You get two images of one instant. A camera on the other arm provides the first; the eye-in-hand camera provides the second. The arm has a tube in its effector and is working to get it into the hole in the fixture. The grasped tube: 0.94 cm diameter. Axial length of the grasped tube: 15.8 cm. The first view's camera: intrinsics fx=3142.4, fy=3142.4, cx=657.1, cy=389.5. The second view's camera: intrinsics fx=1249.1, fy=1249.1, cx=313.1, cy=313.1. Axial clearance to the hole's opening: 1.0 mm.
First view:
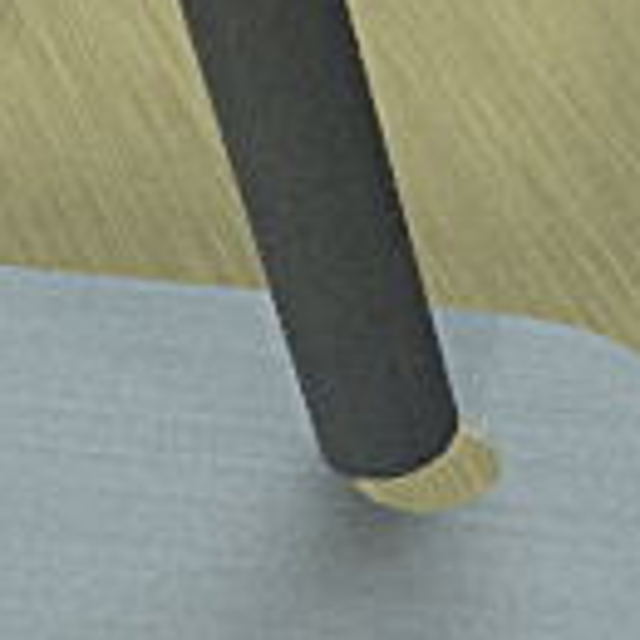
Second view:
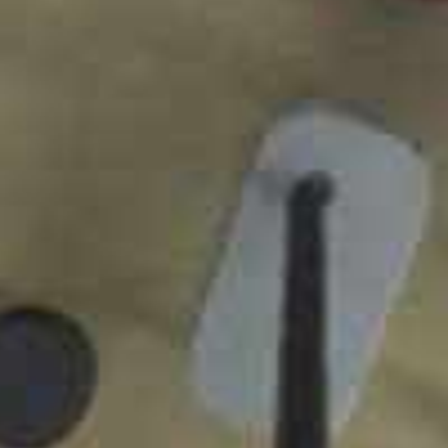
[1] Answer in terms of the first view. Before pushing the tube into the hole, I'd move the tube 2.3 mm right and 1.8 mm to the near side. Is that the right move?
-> Not yet. Swing the tube's tail end 10.4° right, pivoting on its leading end. Then make that move, and slide it straight in.
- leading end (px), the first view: (388, 430)
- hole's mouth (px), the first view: (425, 458)
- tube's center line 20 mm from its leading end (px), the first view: (320, 195)
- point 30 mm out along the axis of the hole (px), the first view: (414, 79)
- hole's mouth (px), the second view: (314, 190)
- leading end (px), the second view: (306, 199)
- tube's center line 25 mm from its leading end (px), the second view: (305, 240)
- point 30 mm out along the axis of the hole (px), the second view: (314, 215)
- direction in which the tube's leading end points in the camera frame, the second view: [0.00, -0.45, 0.89]
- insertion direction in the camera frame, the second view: [0.00, -0.28, 0.96]
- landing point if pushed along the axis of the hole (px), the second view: (306, 199)
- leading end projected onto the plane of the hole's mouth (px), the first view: (389, 441)
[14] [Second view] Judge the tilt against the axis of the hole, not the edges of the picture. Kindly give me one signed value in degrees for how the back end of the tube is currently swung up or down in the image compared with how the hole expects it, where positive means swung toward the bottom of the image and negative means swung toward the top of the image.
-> +10.5°
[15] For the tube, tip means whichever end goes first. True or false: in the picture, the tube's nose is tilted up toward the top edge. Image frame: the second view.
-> True
